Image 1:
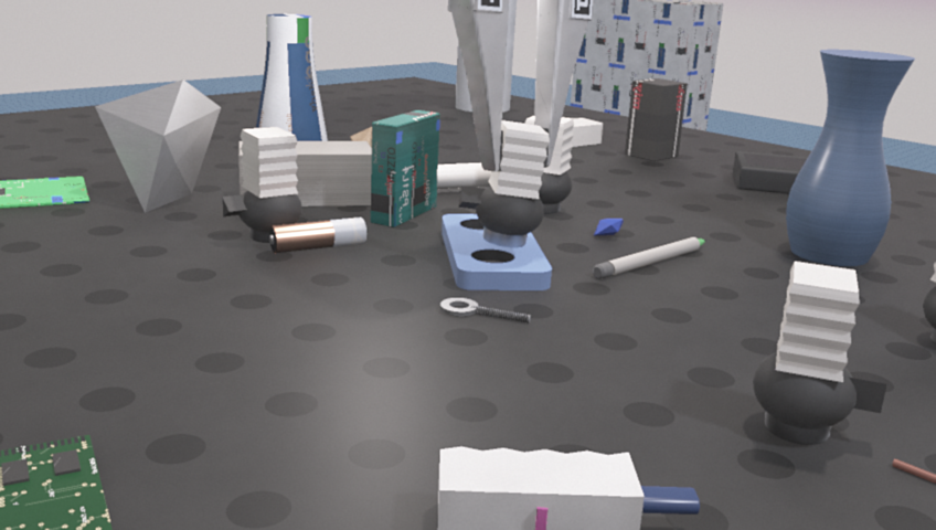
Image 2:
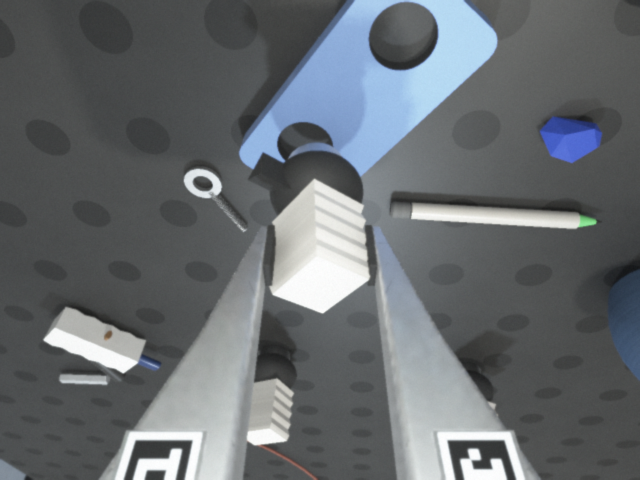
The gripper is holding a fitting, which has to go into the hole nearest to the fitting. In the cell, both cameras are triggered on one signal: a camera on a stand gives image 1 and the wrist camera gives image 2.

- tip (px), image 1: (504, 241)
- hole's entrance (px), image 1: (492, 256)
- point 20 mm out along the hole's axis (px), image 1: (495, 218)
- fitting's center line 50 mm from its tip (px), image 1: (521, 143)
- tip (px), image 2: (315, 164)
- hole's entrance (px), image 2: (305, 146)
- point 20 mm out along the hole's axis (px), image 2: (300, 178)
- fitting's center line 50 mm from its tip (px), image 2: (319, 266)
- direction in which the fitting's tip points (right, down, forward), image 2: [-0.03, -0.76, 0.65]
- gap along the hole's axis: 0.0078 m
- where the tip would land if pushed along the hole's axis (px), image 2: (316, 152)
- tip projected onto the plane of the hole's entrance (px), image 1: (503, 255)
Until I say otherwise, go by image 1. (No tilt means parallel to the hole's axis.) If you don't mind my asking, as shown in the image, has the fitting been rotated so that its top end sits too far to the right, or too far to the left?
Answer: Its top end sits 6° too far to the right.
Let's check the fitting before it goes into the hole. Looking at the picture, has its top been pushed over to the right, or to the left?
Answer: Right
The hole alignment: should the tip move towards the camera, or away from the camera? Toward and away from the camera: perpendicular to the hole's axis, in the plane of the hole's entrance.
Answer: towards
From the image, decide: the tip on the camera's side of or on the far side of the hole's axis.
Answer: far side
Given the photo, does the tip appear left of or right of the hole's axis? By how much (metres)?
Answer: right, 0.0052 m
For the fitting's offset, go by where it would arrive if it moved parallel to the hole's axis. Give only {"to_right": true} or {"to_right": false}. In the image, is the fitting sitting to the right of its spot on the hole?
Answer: {"to_right": true}
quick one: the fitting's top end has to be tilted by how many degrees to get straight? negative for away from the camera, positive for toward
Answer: +2°
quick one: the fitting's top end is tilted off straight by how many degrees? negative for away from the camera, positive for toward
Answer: -2°
